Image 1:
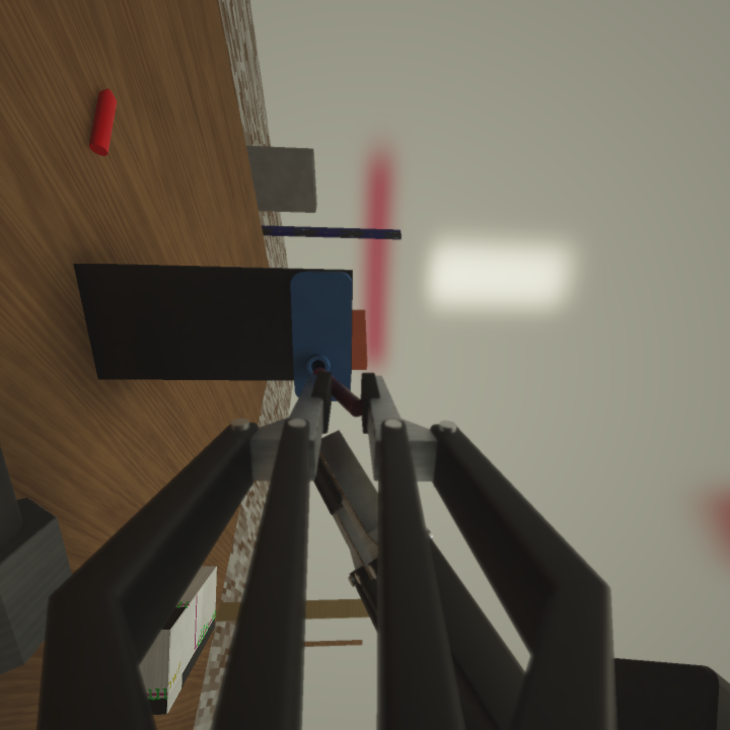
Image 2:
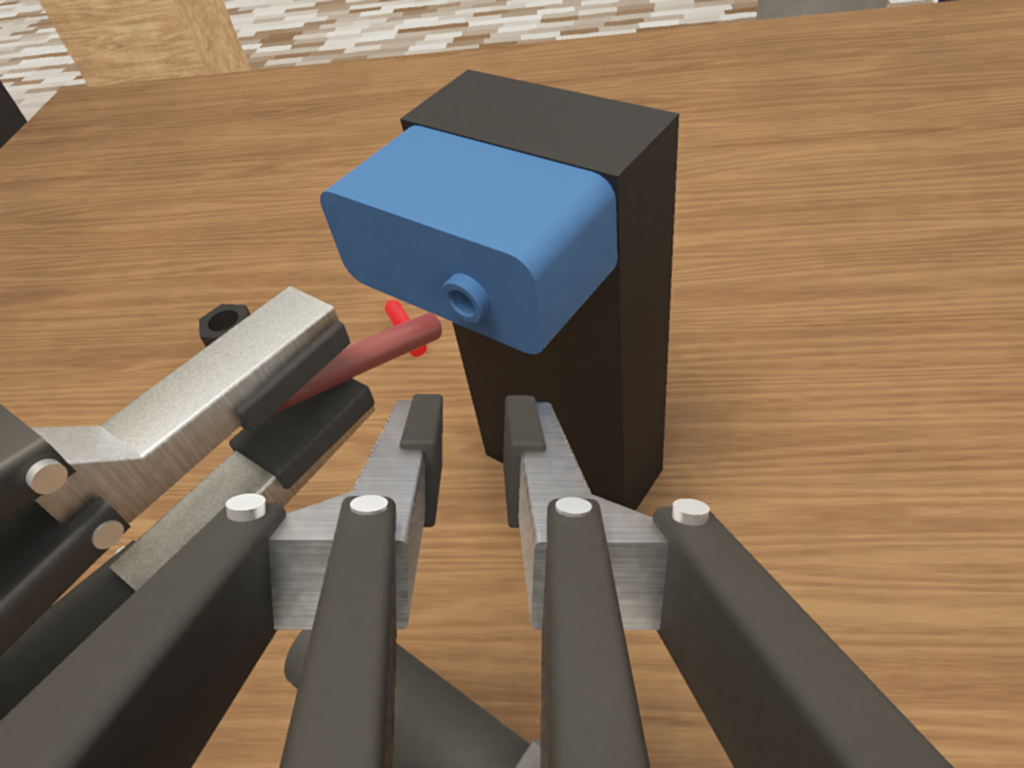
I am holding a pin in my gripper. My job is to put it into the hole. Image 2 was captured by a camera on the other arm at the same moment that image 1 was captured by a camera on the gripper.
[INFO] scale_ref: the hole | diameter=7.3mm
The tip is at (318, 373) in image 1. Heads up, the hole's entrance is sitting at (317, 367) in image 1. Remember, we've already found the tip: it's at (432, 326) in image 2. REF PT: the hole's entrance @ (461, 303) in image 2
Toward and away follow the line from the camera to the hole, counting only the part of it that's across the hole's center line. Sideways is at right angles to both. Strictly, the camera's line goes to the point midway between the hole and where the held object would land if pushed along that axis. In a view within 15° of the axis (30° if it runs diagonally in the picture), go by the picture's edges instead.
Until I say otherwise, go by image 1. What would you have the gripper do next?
Swing the pin's back end 20 degrees left and 8 degrees away from the camera, pivoting on its tip. Move the pin 1.6 mm left. Then slide it straight in.
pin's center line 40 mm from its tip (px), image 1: (348, 400)
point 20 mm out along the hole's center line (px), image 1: (313, 379)
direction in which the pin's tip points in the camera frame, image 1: [-0.41, -0.24, 0.88]
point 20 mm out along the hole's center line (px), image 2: (407, 355)
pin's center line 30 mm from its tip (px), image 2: (331, 369)
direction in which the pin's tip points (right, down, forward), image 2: [0.61, -0.35, 0.71]
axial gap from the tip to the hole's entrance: 10.7 mm
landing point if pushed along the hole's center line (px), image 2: (460, 298)
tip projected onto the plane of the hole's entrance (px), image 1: (320, 367)
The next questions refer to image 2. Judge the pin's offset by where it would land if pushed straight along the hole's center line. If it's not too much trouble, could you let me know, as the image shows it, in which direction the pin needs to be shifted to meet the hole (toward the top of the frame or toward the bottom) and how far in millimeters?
Toward the bottom of the frame, 0.9 mm
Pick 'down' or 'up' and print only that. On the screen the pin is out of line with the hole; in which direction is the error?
up
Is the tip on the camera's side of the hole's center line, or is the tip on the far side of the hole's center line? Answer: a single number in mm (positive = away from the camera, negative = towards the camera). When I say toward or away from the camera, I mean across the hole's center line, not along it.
-1.3
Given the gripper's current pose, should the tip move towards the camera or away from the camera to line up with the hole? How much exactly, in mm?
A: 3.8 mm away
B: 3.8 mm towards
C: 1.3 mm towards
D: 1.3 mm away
D
